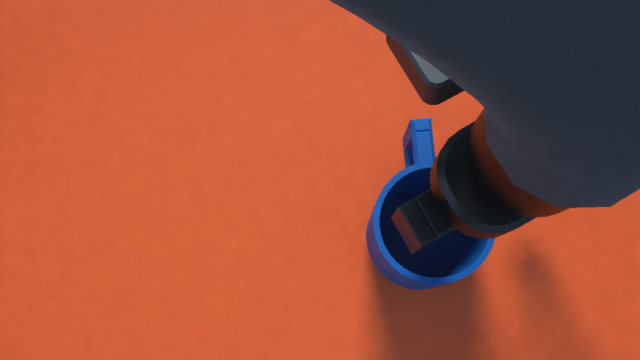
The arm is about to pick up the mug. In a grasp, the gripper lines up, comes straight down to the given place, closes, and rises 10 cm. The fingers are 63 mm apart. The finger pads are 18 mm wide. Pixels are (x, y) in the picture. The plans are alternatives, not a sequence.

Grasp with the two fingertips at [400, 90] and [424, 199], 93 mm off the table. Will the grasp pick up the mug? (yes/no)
no

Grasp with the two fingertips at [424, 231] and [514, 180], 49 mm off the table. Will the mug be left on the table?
No.

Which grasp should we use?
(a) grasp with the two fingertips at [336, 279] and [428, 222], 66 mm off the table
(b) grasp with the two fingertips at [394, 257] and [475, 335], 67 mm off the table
(a)

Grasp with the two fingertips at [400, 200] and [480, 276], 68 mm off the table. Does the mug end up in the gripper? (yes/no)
no

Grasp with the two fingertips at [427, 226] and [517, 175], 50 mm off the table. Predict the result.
It's held firmly, and lifts cleanly.

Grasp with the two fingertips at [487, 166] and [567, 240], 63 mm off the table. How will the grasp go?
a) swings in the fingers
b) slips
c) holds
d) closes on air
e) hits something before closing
d
